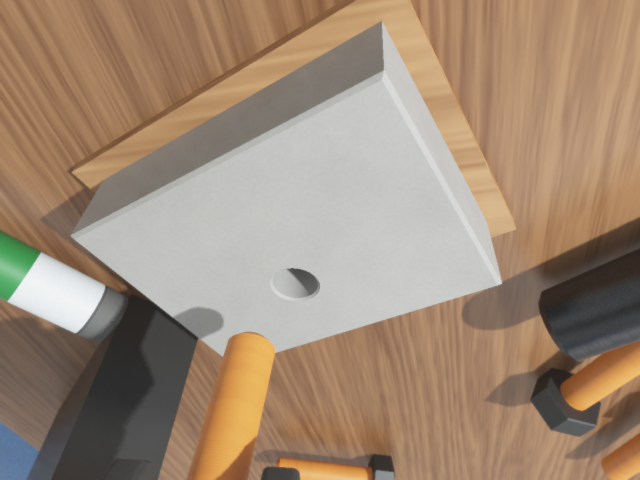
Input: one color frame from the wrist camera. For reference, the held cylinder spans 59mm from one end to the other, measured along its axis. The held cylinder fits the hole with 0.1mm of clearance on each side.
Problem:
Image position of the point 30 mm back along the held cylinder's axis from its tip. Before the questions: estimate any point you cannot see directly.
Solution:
x=220, y=468
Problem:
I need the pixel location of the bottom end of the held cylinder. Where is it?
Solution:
x=252, y=341
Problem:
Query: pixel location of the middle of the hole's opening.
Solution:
x=295, y=285
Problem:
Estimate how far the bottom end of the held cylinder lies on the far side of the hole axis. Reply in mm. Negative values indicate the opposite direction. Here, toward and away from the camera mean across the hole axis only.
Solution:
4.2
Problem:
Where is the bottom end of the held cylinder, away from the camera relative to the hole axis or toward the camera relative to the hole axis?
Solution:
Away
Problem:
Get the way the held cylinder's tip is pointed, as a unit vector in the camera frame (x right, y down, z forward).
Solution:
[0.12, -0.68, 0.72]
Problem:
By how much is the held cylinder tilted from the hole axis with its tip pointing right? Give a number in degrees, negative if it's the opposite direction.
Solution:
3
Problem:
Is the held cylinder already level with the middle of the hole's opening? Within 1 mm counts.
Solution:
No
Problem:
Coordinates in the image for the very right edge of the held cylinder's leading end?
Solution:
x=269, y=345
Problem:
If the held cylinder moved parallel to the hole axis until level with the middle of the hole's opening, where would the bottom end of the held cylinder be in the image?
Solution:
x=262, y=290
